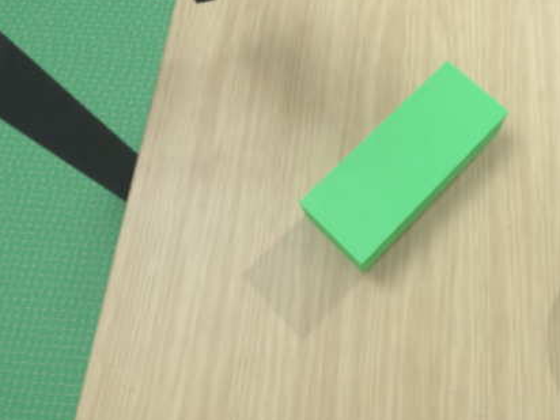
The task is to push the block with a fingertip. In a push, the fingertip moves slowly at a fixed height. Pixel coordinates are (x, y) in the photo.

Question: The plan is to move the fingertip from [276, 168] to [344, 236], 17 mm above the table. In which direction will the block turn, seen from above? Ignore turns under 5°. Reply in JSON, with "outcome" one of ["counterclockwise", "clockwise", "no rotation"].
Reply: {"outcome": "counterclockwise"}
